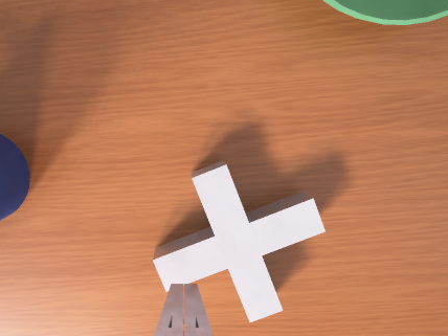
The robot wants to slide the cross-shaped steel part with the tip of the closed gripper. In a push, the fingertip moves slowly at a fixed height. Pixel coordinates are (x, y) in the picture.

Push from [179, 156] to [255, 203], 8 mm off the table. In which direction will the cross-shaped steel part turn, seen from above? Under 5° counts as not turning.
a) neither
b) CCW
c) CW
c

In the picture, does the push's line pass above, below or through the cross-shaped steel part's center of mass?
Above it

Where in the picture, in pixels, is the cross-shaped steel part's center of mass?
[236, 240]

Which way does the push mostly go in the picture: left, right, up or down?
right
